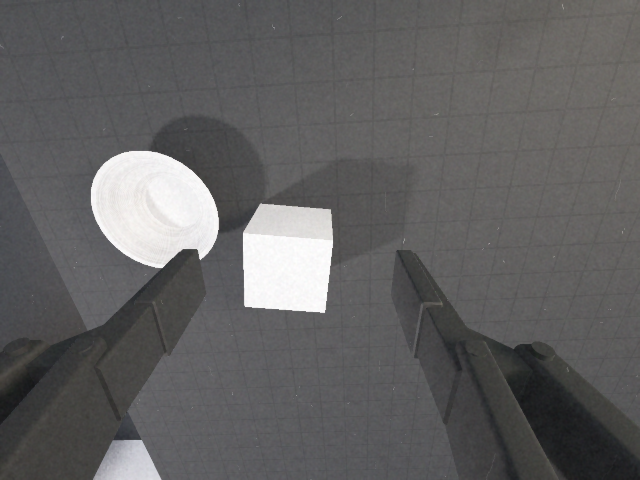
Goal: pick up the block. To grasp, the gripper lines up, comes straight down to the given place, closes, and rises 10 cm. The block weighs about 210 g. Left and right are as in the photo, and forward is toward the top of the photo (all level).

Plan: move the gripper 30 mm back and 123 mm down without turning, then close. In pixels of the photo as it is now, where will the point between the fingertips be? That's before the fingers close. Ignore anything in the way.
(310, 225)

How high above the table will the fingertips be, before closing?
20 mm

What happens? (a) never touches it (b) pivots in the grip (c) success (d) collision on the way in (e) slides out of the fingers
d

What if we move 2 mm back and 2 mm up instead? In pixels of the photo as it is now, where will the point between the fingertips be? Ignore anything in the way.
(297, 279)

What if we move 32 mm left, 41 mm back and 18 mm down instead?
(241, 322)

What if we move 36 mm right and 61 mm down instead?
(367, 218)

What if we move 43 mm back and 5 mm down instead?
(301, 345)
